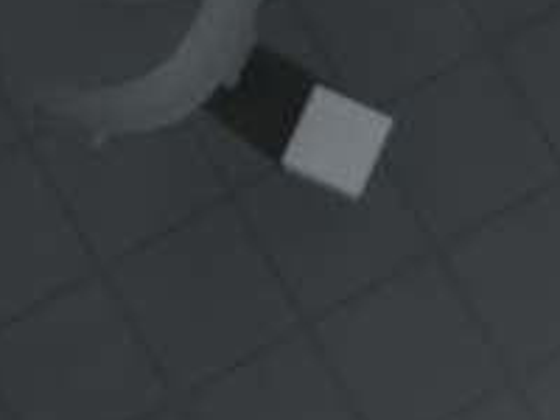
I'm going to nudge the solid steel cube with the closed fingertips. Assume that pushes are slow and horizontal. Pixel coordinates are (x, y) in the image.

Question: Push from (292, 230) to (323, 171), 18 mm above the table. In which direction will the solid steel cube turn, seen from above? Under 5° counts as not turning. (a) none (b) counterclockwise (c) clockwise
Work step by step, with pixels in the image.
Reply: In the image, it goes mostly up.
The center of mass is at (337, 145).
The push's line passes through the center of mass.
Pushing up, through the center of mass, slides it with almost no turn.
Answer: a
